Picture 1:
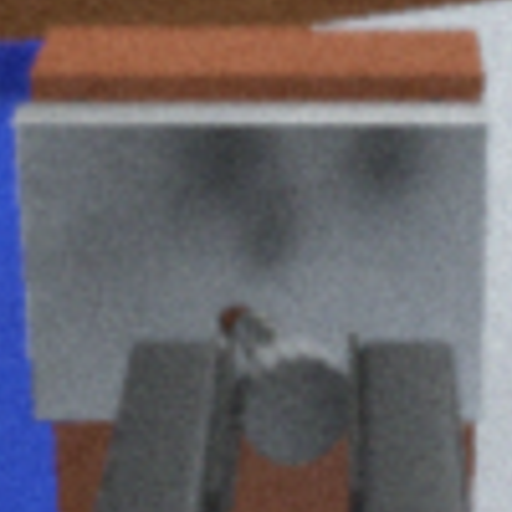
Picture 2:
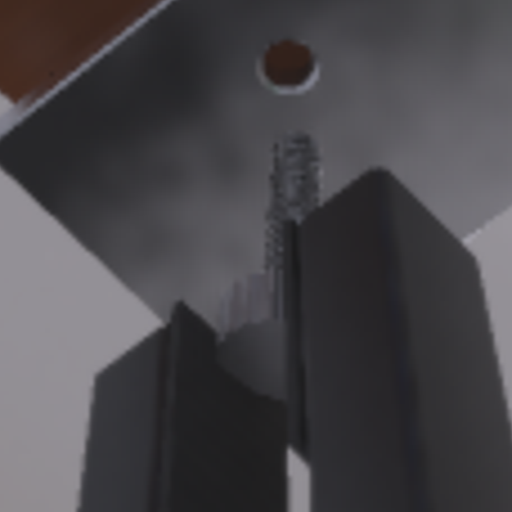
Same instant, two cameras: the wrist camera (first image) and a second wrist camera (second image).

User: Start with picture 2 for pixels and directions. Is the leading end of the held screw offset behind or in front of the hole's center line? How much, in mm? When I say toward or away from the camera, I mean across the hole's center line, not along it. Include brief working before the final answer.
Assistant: Picture 2: tip at (298, 147), hole at (288, 67)
Picture 1: tip at (255, 328), hole at (238, 327)
Let g be the gap along the axis, d the offset away from picture 2's camera, and s the offset to the right in picture 2
s ≈ 0.6 mm
In picture 2 it looks 7.5 mm out along the axis: 0.52 g + 0.86 d = 7.5
In picture 1 it looks -0.1 mm out along the axis: 0.54 g - 0.71 d - 0.44 s = -0.1
Solving: g = 6.6 mm, d = 4.8 mm
Answer: Behind, 4.8 mm
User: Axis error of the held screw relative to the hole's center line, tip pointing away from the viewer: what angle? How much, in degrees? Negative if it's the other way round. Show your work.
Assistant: If it were straight, the held screw would be seen about 34° from end-on
It's seen about 51° from end-on
Its back end leans 51 - 34 = 17° away from the viewer, so its tip points toward the viewer
Answer: -17
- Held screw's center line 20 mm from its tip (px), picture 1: (293, 401)
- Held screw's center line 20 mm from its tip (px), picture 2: (286, 336)
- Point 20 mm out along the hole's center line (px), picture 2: (293, 188)
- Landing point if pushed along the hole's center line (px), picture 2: (296, 109)
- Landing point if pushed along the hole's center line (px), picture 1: (258, 297)
